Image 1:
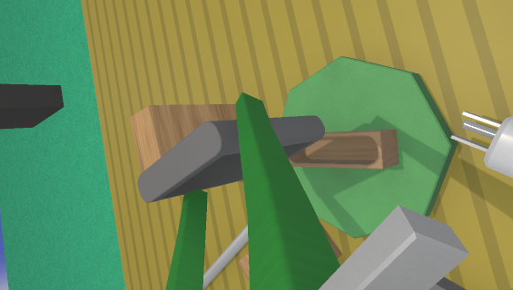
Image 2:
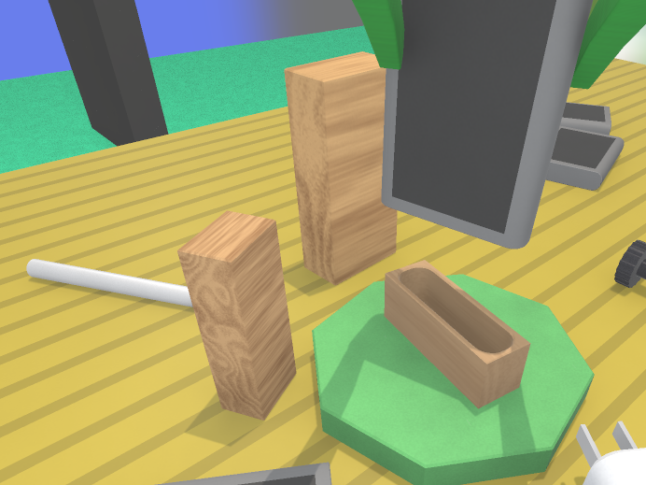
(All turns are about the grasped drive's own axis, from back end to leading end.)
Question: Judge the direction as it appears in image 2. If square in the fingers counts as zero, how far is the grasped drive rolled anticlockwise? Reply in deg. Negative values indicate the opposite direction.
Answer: -22
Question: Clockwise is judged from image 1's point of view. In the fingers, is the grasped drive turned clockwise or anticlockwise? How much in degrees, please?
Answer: clockwise, 22°
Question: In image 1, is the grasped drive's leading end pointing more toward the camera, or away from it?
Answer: away
